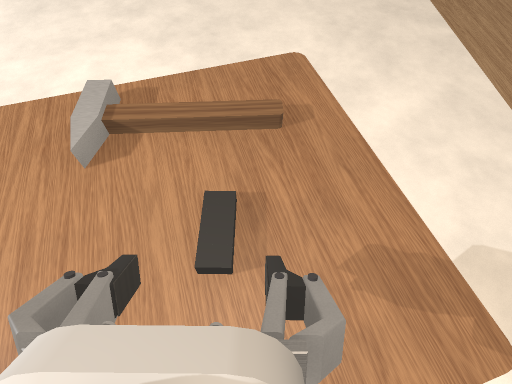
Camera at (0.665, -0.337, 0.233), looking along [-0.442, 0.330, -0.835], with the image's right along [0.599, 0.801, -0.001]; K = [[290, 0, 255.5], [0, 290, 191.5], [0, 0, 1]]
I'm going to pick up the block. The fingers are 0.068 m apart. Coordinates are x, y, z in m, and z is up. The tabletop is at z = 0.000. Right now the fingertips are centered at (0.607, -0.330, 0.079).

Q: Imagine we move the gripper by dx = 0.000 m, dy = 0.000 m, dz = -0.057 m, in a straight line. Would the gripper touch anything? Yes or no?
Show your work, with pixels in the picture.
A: Path of the gripper's tip: (202, 269) to (214, 296)
Height above the table: 0.079 m to 0.022 m
Nothing is in the way.
Answer: No

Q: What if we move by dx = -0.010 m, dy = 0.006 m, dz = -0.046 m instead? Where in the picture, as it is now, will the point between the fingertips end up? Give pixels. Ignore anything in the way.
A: (212, 275)

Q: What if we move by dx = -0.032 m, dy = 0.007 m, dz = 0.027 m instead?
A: (173, 195)
